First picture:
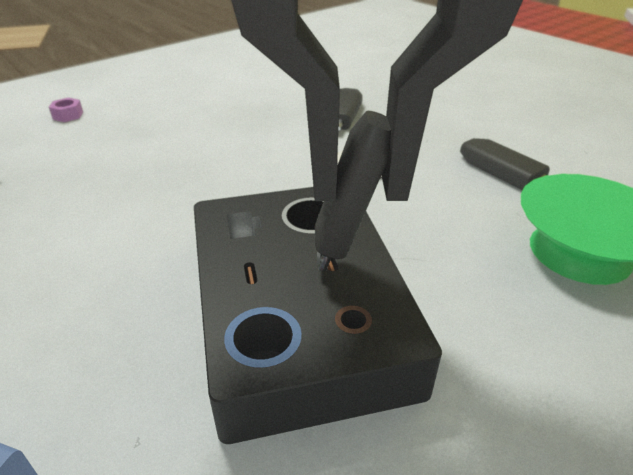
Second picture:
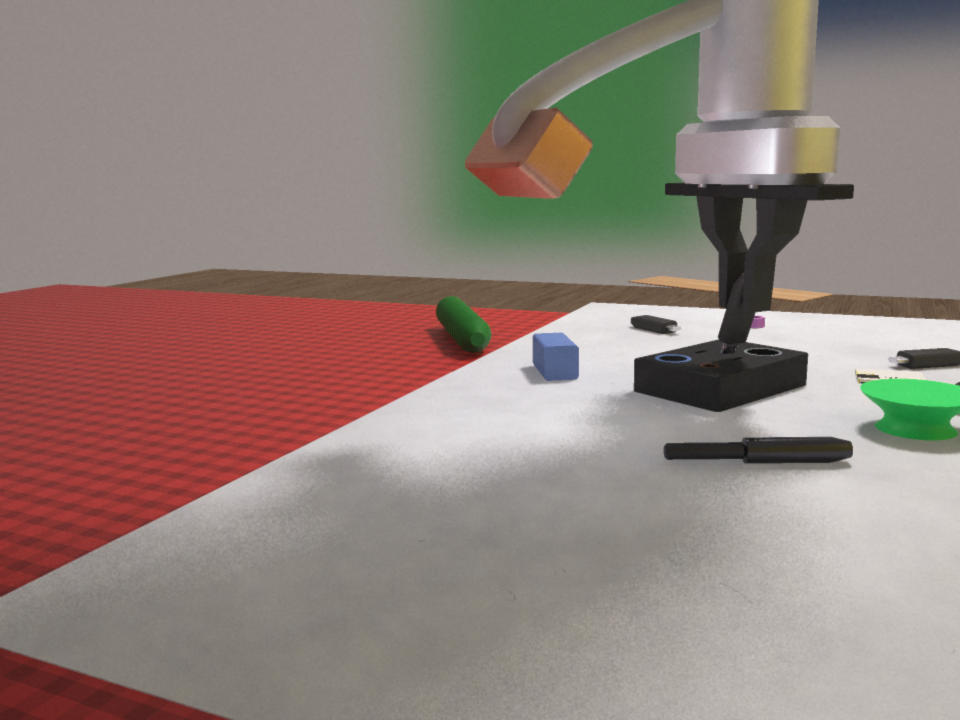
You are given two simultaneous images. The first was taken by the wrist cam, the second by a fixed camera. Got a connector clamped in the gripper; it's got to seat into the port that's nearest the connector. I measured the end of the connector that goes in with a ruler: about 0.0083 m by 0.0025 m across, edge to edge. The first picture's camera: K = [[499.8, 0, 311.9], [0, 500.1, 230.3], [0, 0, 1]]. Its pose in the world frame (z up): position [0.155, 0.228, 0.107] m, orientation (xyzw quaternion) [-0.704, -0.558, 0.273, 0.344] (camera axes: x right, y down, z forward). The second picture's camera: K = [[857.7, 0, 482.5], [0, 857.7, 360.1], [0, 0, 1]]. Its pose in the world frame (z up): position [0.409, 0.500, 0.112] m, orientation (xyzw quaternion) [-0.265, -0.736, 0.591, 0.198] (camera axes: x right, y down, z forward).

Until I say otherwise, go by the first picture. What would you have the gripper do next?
Tilt the connector's tail end 16.7° to the left and 3.6° toward the viewer, pivoting on its tip. Turn it 13.2° anticlockwise, as seen from its tail end. Move the connector 2 mm to the right and 4 mm away from the viewer. Then slide it straight in.
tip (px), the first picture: (321, 261)
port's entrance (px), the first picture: (330, 260)
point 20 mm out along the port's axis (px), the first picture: (331, 199)
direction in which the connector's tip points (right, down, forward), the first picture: [-0.29, 0.78, 0.55]
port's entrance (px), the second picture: (737, 358)
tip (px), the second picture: (727, 352)
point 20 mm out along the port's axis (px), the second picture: (738, 318)
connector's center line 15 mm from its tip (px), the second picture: (736, 325)
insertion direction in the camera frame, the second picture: [0.02, 0.97, 0.22]
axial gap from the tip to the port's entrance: 3 mm
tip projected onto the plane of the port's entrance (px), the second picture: (727, 358)
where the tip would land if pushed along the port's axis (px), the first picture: (321, 270)
